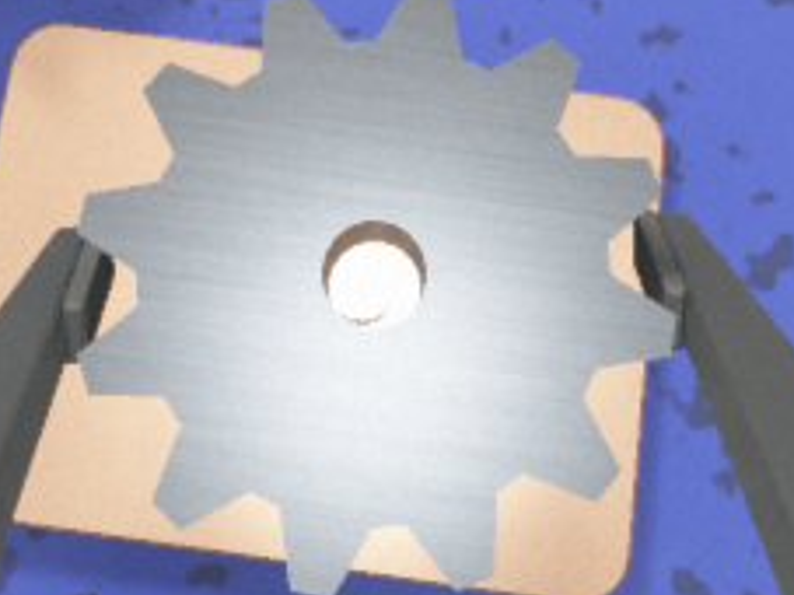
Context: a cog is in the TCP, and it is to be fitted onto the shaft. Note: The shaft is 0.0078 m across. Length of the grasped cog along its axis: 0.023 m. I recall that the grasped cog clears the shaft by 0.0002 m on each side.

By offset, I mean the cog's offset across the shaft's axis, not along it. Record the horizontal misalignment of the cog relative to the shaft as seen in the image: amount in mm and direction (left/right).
1.4 mm right
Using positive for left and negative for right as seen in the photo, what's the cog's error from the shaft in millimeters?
-1.4 mm
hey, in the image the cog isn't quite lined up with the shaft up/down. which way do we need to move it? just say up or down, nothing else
up
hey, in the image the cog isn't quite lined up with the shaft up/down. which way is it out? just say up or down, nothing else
down
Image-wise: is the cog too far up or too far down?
Too far down
